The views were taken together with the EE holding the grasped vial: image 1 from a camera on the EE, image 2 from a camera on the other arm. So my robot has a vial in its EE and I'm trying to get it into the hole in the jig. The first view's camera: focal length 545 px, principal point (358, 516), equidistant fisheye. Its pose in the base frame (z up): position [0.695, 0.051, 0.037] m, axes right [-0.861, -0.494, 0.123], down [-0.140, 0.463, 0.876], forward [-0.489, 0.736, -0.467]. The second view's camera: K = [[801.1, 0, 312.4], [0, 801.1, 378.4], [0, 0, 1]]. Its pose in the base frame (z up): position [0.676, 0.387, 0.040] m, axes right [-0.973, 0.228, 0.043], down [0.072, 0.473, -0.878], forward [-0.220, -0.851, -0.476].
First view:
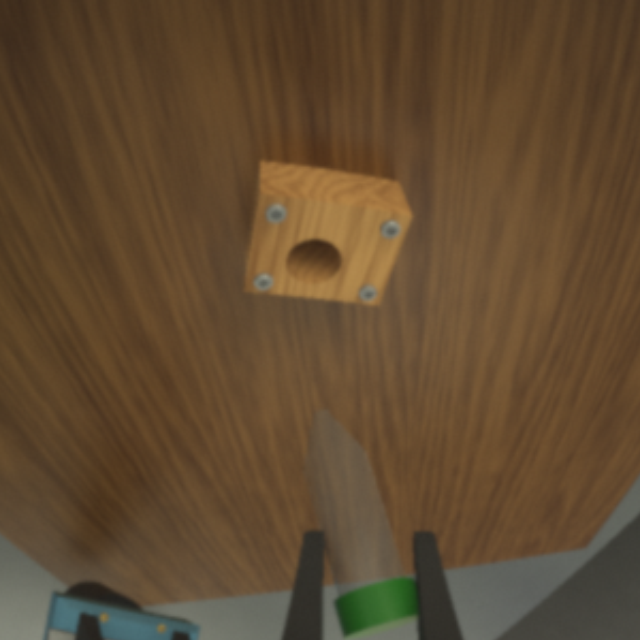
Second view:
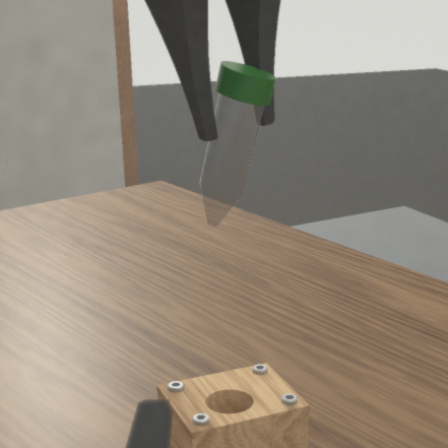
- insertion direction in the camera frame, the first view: [-0.12, -0.88, 0.47]
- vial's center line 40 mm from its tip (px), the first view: (371, 584)
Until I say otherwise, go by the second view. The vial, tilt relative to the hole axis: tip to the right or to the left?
left
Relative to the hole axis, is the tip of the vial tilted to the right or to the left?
left
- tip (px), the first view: (320, 413)
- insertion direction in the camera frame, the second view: [-0.04, 0.88, 0.48]
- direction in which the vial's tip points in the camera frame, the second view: [-0.28, 0.84, 0.47]
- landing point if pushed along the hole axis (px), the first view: (303, 250)
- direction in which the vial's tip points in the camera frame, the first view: [-0.28, -0.92, 0.29]
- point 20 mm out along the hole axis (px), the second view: (229, 352)
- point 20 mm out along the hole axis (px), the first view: (318, 301)
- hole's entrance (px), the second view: (229, 401)
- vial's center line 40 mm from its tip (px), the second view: (241, 101)
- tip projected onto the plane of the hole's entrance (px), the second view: (215, 398)
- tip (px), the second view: (212, 224)
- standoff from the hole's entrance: 65.5 mm
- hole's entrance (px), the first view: (313, 262)
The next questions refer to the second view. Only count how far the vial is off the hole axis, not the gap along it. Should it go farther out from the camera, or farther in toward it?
Farther in toward the camera, 2.0 mm.
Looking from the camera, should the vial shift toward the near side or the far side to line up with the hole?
Near side
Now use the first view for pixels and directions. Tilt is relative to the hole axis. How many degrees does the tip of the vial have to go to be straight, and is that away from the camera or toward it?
10.3°, away from the camera
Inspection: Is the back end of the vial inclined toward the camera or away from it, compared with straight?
The back end is inclined 10.3° away from the camera.
